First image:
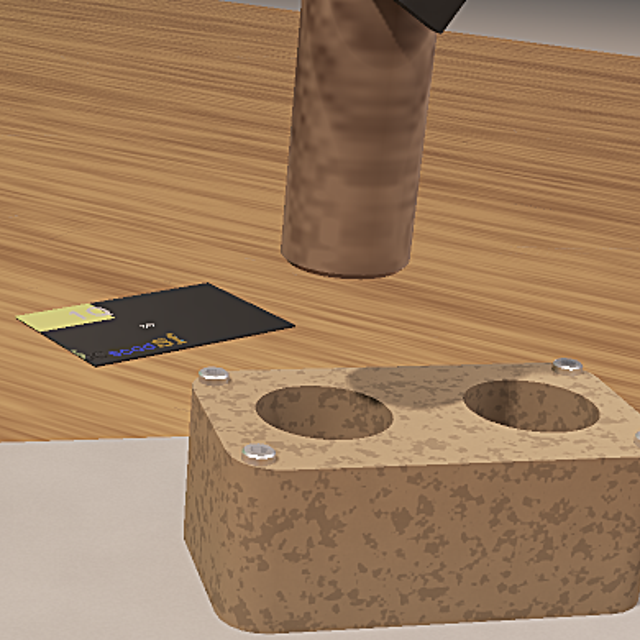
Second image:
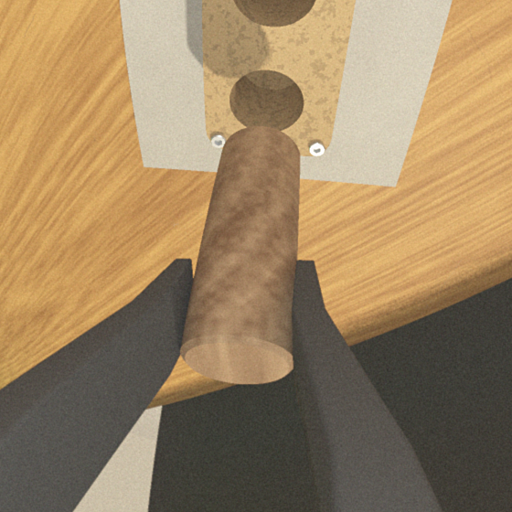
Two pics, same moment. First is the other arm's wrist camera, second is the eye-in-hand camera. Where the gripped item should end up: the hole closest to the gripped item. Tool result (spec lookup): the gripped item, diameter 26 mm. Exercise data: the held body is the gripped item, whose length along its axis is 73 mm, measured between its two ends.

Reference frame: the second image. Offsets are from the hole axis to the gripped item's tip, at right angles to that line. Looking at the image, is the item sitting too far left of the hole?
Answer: No

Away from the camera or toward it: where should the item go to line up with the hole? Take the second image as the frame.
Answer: Away from it

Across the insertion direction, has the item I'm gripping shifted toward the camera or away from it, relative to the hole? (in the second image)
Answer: It has shifted toward the camera.

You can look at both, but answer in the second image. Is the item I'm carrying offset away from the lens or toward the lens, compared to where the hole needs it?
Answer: It's offset toward the lens.
